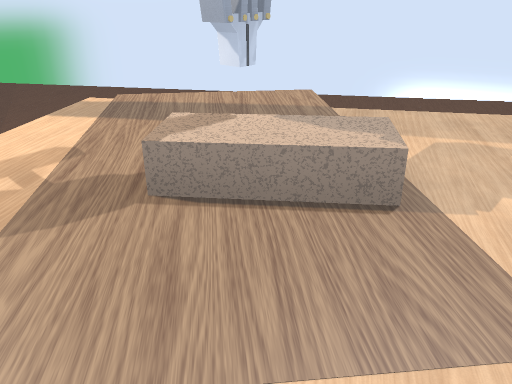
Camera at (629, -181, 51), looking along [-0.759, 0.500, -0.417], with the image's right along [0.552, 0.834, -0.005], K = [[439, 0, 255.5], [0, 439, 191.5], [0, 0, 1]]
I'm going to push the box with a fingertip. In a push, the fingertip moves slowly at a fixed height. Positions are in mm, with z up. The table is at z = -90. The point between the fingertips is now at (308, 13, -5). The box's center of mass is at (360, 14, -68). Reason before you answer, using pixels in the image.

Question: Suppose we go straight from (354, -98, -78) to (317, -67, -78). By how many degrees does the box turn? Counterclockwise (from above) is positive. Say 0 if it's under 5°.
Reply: Center of mass: (274, 154)
Path: (138, 195) to (159, 169)
Looking along the push, its line passes 90 mm left of the center of mass.
Pushing on the left turns it clockwise.
Answer: -18
